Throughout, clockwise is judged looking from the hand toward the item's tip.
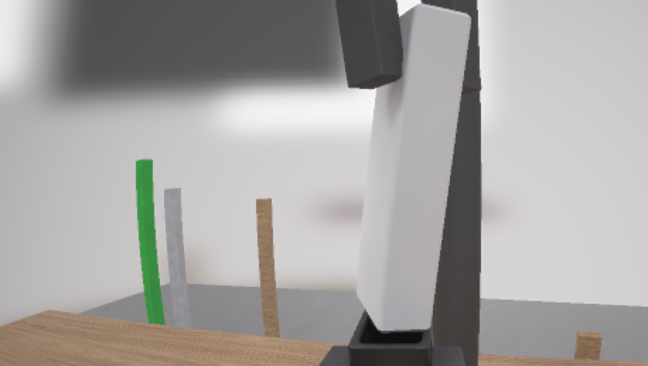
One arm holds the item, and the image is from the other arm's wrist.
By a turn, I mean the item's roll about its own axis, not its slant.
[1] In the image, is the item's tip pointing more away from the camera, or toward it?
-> Away
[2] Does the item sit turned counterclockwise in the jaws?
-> No
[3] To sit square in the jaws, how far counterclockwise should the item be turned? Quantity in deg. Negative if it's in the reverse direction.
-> 30
